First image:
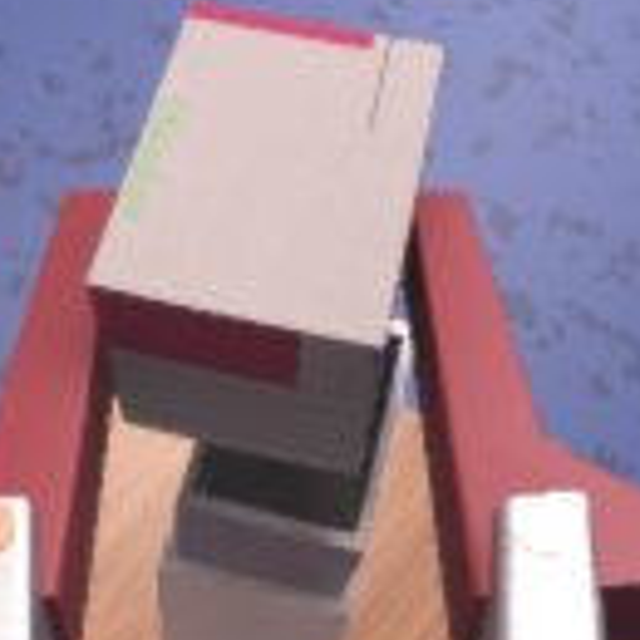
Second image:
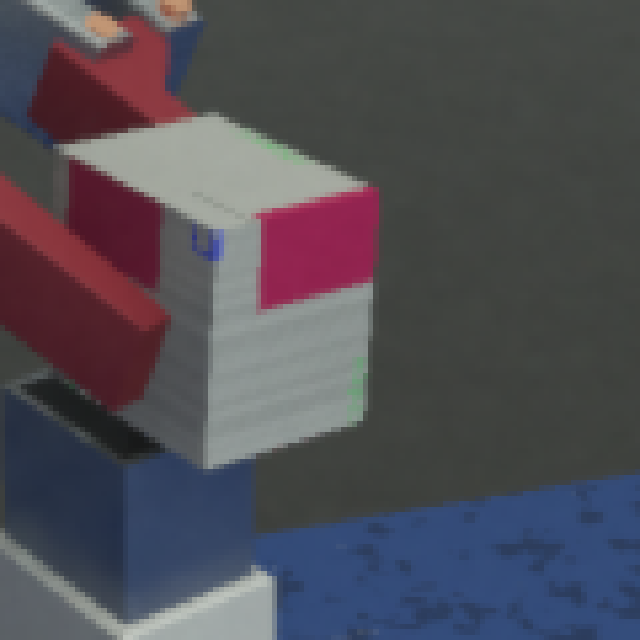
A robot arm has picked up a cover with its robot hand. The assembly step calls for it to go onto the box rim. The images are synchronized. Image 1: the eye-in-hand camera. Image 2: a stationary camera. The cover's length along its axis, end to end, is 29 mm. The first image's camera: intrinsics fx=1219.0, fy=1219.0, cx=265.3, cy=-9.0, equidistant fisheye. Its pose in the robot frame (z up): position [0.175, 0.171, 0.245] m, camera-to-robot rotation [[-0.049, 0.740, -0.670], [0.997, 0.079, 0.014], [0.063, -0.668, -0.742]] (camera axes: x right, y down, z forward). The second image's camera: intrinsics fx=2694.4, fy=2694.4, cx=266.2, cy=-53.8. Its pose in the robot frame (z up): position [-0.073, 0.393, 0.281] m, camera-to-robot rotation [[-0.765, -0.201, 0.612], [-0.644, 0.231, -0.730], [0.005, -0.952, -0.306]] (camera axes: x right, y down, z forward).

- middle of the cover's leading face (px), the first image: (275, 317)
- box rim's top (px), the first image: (302, 411)
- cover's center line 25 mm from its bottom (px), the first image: (277, 184)
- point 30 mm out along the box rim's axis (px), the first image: (335, 271)
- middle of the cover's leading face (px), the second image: (203, 398)
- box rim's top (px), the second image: (126, 402)
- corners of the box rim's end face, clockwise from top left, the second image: (1, 384), (128, 342), (254, 420), (124, 467)
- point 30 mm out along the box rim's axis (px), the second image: (123, 171)
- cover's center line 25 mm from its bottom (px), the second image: (213, 201)
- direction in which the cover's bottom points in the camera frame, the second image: [-0.06, 0.96, 0.27]
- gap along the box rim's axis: 2.4 mm
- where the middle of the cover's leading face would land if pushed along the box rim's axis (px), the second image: (203, 416)
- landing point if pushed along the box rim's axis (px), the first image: (274, 328)
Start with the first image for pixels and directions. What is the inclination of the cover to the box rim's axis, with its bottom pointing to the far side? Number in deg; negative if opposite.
-0.3
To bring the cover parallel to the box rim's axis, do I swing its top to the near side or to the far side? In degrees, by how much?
near side, 0.3°
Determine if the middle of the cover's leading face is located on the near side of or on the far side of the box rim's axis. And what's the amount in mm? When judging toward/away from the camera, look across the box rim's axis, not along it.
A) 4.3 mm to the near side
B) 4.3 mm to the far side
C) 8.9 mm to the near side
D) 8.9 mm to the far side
D
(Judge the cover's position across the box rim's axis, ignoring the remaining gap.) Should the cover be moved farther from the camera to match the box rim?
No
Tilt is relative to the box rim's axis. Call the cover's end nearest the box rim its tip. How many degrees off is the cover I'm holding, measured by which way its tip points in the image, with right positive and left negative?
3.7°
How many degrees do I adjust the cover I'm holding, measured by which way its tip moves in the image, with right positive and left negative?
-3.7°
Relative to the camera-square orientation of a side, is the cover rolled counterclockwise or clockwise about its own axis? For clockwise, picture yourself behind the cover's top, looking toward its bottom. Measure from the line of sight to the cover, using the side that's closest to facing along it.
clockwise
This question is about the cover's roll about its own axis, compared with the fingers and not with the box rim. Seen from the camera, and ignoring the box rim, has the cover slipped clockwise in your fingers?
Yes
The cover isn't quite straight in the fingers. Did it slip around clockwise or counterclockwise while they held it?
It slipped around clockwise, 13.6 degrees.
